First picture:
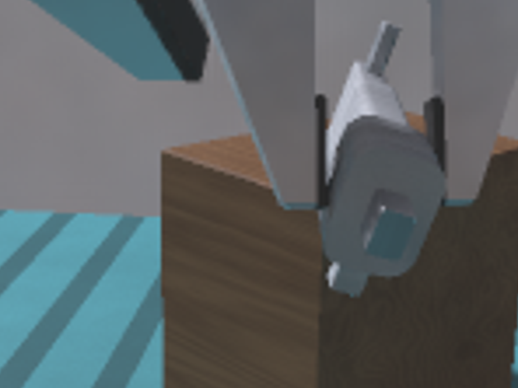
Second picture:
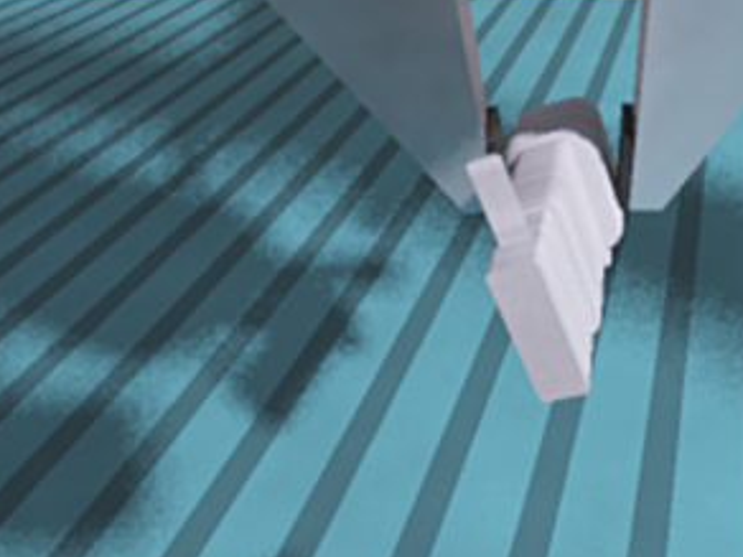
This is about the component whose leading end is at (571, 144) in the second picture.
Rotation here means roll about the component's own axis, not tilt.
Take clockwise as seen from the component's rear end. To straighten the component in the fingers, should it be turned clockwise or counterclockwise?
Clockwise
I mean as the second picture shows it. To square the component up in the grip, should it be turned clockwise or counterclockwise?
Clockwise
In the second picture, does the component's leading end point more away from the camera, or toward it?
Away
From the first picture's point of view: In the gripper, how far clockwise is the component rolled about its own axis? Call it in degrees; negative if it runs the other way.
17
